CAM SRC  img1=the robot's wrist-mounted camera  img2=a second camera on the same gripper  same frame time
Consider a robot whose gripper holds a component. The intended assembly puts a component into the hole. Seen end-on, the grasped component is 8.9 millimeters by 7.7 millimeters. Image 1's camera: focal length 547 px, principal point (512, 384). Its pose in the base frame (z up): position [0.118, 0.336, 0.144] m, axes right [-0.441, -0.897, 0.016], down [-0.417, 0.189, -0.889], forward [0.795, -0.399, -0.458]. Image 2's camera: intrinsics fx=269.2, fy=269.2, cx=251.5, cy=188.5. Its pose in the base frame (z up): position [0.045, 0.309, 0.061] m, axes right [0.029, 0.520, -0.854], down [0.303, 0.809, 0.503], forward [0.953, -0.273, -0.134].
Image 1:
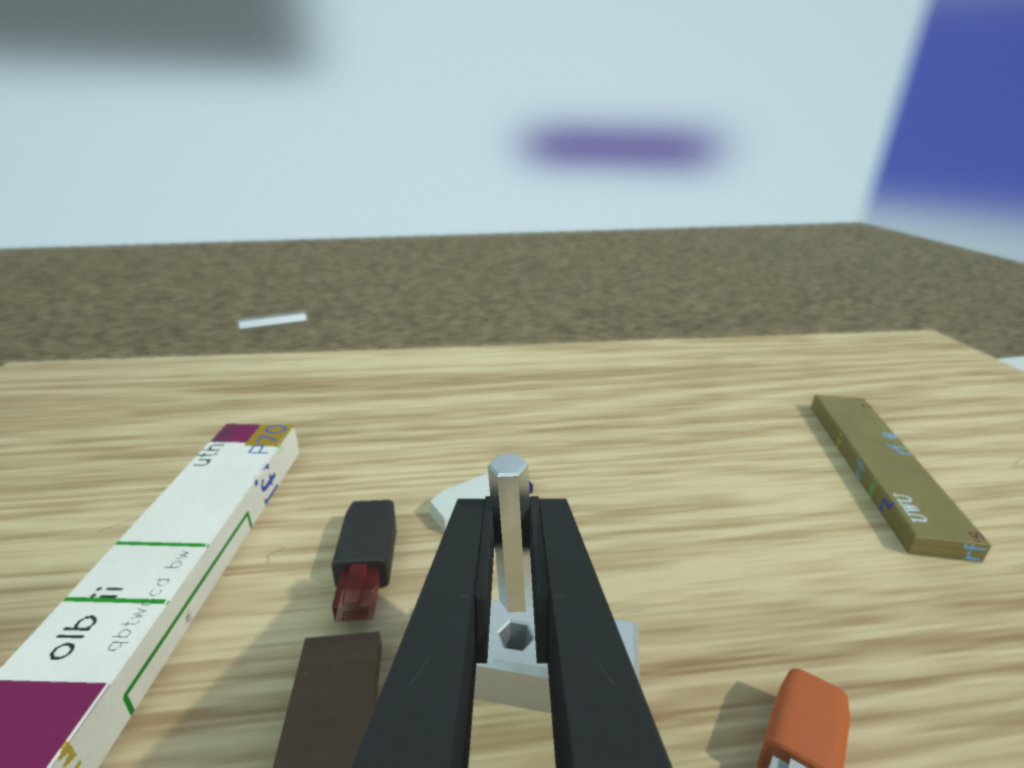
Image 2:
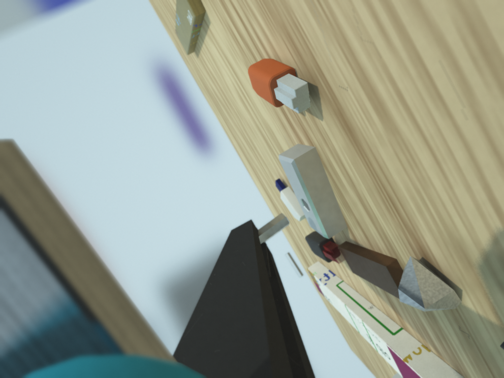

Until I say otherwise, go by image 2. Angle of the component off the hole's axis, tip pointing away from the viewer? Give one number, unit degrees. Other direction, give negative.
1

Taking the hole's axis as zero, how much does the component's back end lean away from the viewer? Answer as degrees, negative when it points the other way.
-1

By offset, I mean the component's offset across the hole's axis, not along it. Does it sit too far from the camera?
No.

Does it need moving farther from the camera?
Yes.

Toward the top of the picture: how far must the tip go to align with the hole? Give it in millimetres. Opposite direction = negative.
1

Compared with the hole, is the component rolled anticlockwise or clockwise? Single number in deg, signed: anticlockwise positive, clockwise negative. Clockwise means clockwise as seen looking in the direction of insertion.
10
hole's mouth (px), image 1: (515, 634)
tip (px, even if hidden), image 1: (516, 600)
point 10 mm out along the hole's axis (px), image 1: (516, 608)
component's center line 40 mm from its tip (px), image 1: (508, 477)
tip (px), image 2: (285, 218)
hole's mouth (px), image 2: (305, 205)
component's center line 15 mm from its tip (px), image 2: (265, 232)
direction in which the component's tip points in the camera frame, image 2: [0.81, -0.56, 0.15]
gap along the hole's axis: 15 mm
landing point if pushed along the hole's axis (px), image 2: (306, 205)
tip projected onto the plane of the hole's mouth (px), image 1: (515, 640)

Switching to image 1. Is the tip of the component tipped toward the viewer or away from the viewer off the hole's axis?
away
